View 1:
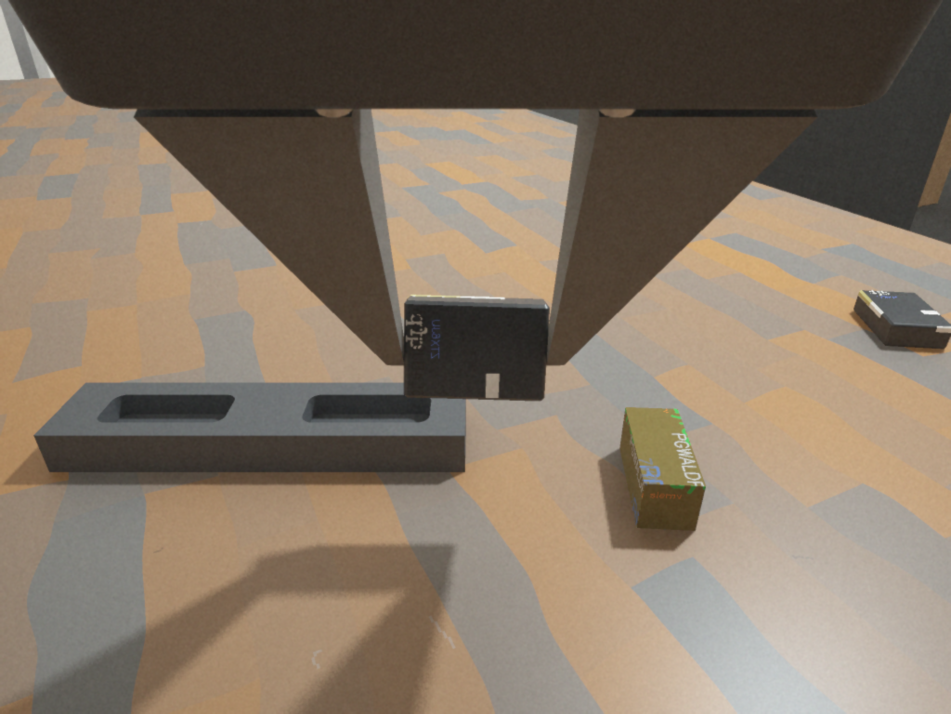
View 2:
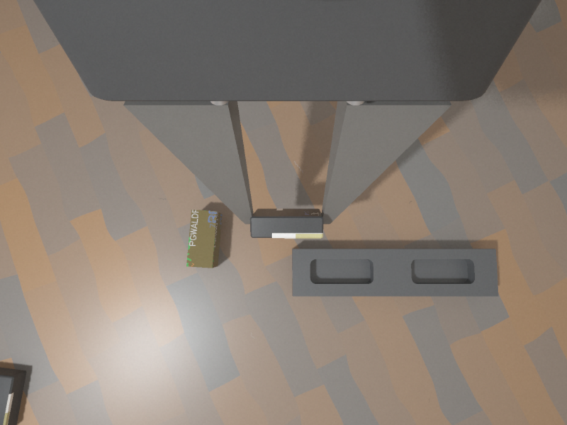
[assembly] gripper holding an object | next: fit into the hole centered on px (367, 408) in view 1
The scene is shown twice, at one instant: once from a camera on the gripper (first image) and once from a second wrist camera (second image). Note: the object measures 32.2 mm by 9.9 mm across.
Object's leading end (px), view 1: (473, 393)
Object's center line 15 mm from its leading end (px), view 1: (476, 331)
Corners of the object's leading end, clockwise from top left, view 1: (409, 386), (537, 390), (541, 401), (406, 397)
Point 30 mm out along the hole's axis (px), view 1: (358, 315)
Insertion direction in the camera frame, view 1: [0.00, 0.87, 0.50]
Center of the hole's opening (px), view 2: (341, 271)
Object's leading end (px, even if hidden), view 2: (288, 217)
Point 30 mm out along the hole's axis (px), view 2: (352, 276)
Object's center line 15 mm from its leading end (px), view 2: (287, 224)
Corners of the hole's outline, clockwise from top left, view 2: (310, 259), (373, 259), (373, 284), (310, 284)
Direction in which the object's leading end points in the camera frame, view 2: [0.03, -0.20, 0.98]
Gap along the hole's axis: 24 mm
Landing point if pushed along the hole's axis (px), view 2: (288, 221)
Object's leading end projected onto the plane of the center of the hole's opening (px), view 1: (474, 473)

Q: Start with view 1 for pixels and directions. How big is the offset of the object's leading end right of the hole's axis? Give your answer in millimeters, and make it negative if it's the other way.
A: 28

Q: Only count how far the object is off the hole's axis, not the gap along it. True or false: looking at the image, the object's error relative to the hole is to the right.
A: True

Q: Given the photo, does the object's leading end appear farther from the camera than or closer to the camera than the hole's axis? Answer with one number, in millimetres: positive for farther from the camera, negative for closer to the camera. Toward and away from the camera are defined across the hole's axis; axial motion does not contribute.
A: -32

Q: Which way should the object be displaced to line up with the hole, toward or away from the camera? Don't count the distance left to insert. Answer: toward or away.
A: away

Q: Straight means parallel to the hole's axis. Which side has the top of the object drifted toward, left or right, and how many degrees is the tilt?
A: Right, 4°

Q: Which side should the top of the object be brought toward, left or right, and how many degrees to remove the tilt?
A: Left, 4°

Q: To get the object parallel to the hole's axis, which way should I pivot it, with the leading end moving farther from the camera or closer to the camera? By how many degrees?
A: 16 degrees farther
